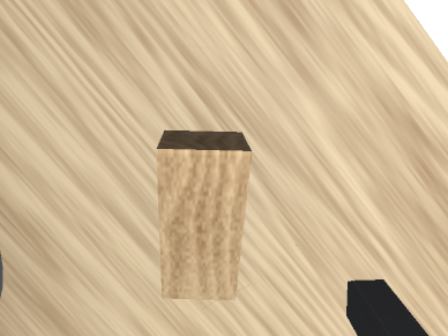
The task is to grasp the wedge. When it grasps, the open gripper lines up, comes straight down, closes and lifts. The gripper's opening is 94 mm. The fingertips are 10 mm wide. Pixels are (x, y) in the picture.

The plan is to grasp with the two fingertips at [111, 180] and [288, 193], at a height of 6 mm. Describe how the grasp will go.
It's held firmly, and lifts cleanly.
